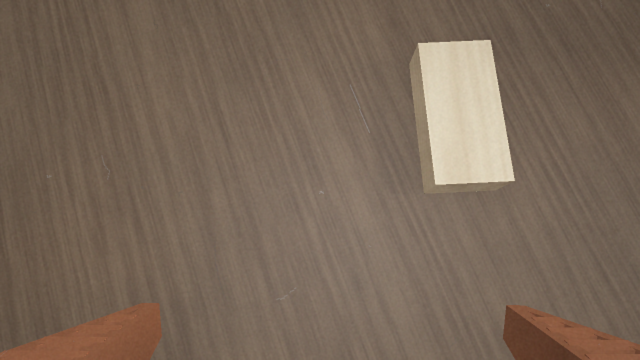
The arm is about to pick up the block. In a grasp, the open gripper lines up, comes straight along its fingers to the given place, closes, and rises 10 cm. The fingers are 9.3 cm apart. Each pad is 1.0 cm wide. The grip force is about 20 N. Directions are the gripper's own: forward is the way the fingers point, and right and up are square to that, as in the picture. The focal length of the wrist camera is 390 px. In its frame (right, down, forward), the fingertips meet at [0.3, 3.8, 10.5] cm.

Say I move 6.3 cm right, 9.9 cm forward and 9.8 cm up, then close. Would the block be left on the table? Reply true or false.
true

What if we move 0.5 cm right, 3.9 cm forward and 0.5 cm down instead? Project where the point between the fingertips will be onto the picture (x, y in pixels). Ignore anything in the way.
[343, 274]
